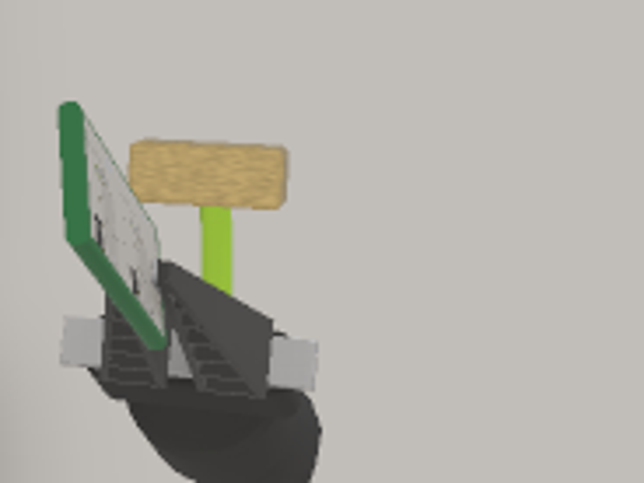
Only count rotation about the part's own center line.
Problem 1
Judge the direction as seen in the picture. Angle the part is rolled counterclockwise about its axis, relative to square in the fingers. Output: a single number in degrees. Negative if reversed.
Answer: 11

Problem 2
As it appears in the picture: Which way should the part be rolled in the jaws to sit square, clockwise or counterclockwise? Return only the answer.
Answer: Clockwise

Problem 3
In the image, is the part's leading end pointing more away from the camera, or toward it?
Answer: Toward
